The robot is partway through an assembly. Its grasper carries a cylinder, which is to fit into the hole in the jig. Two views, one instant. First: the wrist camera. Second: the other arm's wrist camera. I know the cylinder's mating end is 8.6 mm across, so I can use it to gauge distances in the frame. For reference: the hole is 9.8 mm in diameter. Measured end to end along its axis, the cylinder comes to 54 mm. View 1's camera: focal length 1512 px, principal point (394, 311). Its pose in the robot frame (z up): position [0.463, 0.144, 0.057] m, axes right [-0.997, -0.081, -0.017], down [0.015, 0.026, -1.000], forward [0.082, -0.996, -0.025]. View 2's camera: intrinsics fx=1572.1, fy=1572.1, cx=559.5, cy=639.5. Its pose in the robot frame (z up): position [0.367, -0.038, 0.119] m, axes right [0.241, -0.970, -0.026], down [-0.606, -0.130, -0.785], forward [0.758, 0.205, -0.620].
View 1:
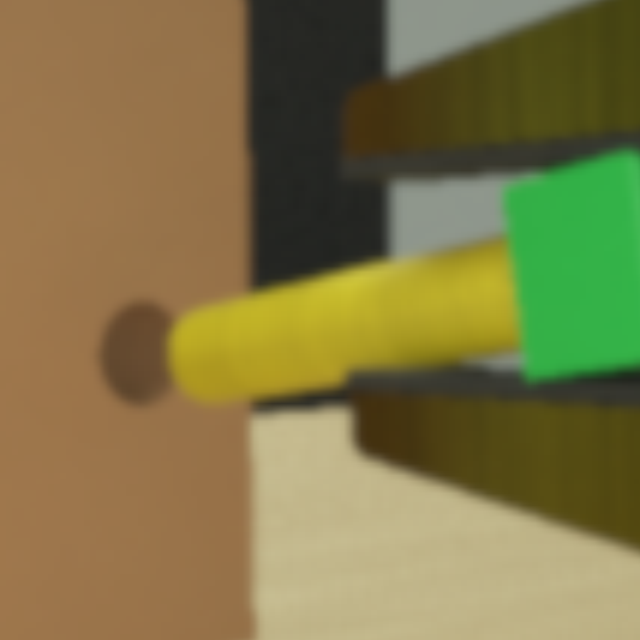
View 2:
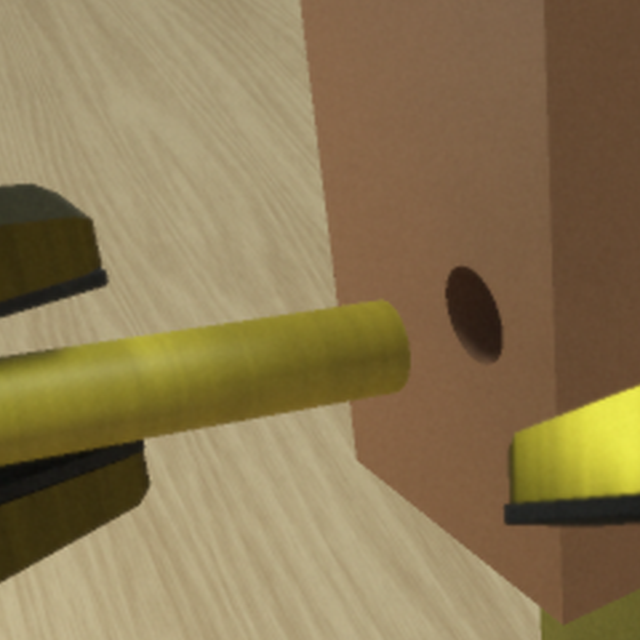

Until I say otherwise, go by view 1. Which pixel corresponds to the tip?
(209, 356)
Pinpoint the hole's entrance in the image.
(143, 353)
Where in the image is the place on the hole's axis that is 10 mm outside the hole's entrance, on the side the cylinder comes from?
(211, 356)
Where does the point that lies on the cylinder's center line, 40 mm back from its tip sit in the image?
(545, 287)
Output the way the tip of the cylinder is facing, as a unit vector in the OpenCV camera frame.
[-0.67, 0.14, 0.72]
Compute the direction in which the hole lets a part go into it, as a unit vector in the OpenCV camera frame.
[-0.72, 0.00, 0.69]
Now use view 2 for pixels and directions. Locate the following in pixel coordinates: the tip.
(387, 346)
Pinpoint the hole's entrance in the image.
(473, 316)
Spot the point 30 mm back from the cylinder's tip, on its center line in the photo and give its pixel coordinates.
(71, 399)
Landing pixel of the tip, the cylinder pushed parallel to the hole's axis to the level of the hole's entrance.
(474, 316)
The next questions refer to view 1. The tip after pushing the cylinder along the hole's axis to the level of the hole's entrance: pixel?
(143, 353)
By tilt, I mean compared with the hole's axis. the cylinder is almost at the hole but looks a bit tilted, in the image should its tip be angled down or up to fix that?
its tip should be angled up.
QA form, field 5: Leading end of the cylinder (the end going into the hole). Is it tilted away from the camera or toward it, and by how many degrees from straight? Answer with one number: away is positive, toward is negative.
3°
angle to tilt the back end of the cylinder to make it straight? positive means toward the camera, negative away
-3°
